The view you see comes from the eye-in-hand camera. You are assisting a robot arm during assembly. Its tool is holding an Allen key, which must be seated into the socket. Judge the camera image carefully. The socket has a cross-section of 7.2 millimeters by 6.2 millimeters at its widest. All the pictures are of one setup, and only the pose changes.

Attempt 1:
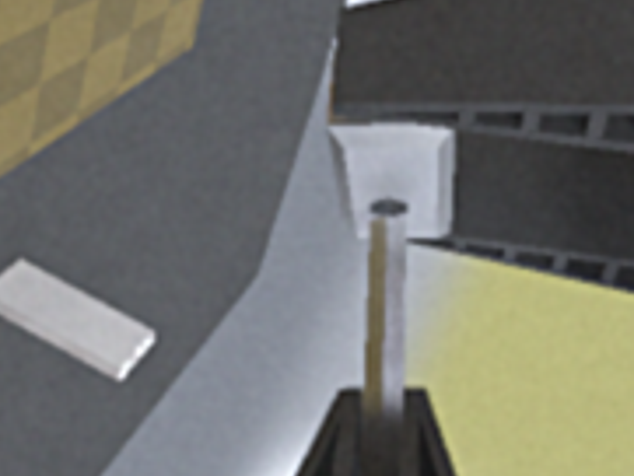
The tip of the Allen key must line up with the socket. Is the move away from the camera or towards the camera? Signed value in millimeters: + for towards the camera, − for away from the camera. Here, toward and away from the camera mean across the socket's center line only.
0

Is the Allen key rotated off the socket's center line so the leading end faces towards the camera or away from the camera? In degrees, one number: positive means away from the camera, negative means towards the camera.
0
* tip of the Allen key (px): (388, 223)
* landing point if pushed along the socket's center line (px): (388, 208)

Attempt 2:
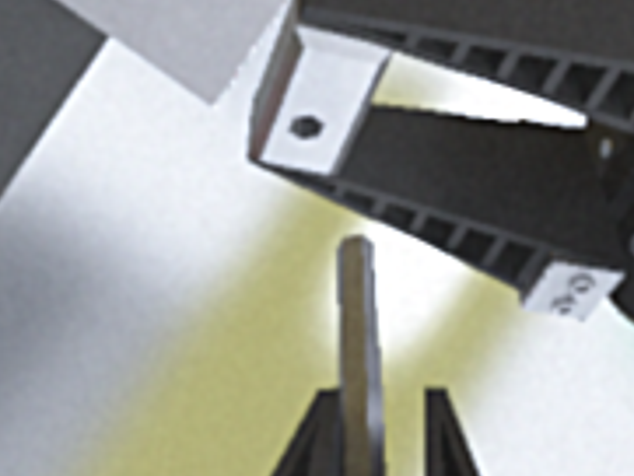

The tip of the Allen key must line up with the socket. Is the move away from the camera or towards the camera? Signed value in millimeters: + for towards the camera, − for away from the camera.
1

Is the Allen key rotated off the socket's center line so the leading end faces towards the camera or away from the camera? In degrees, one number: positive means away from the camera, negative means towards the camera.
0
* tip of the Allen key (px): (356, 243)
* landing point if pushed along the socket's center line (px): (352, 131)

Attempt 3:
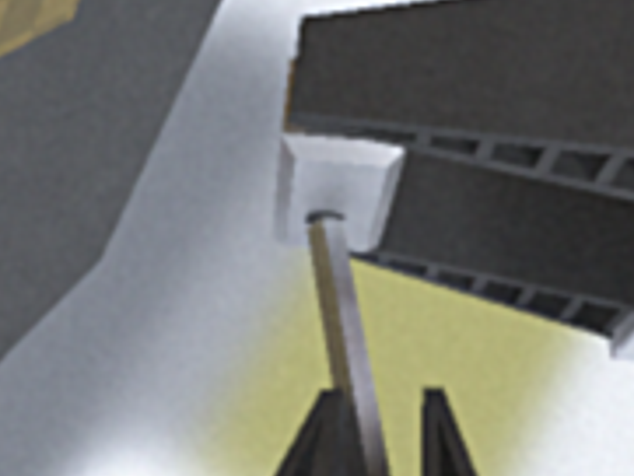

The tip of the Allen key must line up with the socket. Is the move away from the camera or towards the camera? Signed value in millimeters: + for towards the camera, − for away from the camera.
-2

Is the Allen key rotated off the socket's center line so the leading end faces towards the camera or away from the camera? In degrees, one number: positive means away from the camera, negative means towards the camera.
0
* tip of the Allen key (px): (324, 225)
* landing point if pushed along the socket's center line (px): (325, 213)

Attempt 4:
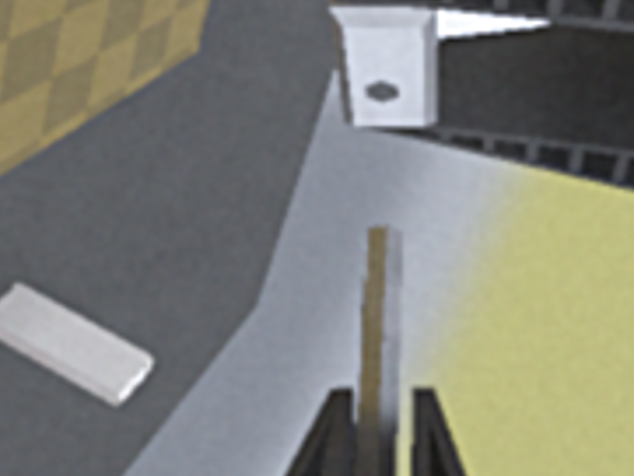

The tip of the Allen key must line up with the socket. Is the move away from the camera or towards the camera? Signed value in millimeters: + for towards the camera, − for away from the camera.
-1

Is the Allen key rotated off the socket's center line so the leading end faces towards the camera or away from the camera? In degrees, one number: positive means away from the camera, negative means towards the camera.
5
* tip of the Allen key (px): (384, 233)
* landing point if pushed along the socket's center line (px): (388, 88)

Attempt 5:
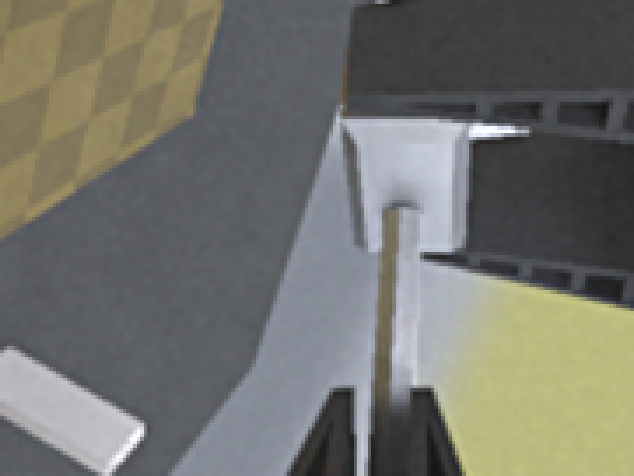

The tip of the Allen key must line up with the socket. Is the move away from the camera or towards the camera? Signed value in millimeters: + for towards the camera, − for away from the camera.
-2

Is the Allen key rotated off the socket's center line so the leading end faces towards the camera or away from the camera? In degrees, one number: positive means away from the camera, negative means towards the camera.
-17
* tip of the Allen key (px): (403, 211)
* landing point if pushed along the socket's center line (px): (403, 206)

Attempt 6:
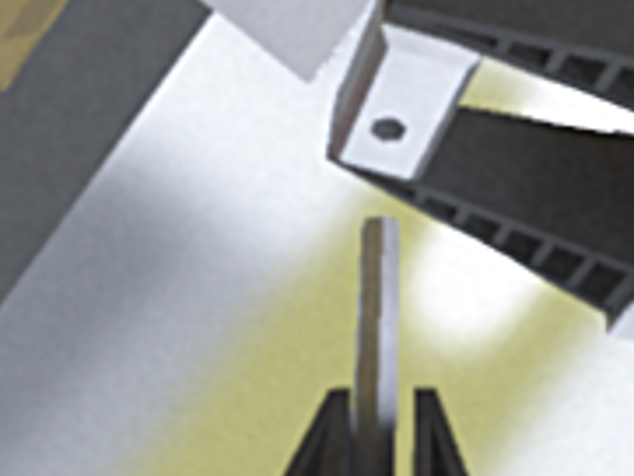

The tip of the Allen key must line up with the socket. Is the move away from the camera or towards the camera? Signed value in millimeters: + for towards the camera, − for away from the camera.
0

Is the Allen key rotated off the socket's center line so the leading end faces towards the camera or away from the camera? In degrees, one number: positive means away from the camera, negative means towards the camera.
-11
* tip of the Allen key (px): (380, 223)
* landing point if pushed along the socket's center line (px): (388, 130)

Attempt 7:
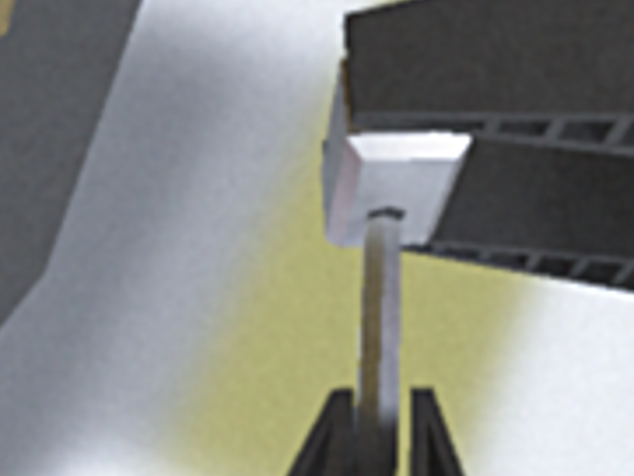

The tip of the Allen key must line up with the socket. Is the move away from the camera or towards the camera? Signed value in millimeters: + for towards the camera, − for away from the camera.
1

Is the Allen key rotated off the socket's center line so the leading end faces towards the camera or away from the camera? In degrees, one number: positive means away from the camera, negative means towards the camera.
2
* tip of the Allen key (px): (382, 223)
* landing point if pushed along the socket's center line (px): (382, 220)

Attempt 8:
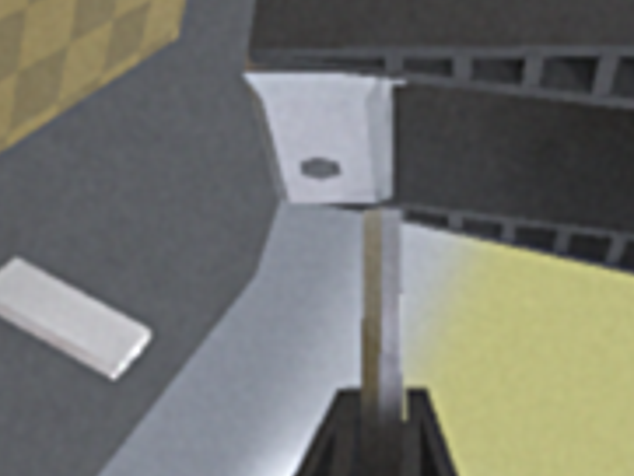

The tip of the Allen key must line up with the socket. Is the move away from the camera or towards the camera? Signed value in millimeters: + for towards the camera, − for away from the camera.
6

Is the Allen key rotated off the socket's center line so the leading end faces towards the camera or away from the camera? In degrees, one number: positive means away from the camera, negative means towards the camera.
-11
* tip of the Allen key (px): (382, 212)
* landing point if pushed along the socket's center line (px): (383, 191)
